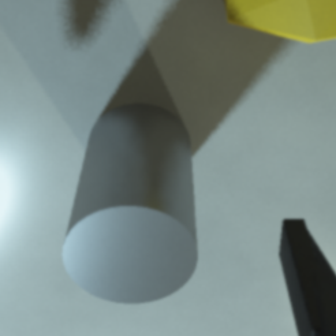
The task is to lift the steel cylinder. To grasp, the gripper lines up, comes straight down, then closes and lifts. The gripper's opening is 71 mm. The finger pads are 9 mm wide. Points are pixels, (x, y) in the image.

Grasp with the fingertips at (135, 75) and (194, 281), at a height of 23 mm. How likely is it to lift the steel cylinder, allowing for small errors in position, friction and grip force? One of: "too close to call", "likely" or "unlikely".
likely
